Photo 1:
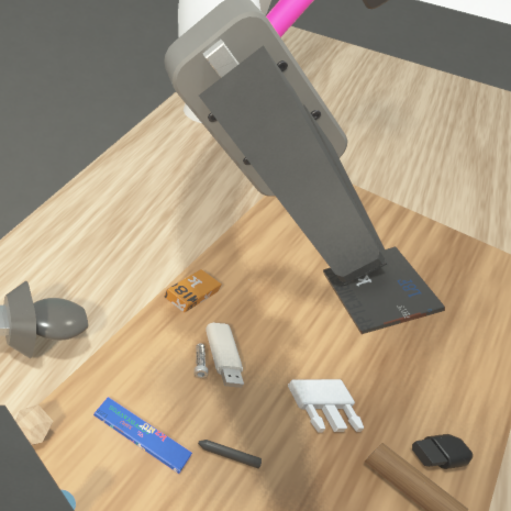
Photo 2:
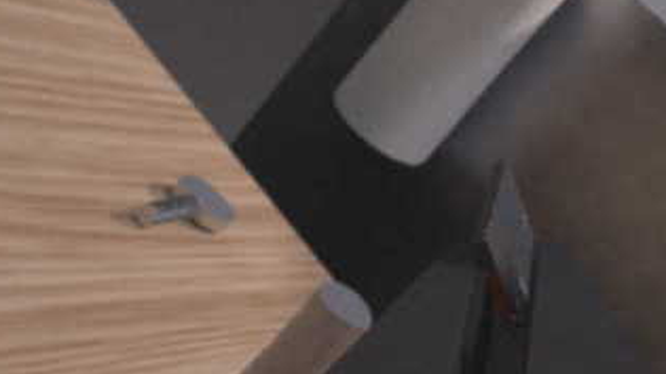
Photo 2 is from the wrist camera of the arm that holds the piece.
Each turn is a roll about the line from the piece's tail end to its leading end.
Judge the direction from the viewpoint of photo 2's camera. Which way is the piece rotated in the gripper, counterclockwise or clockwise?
Counterclockwise
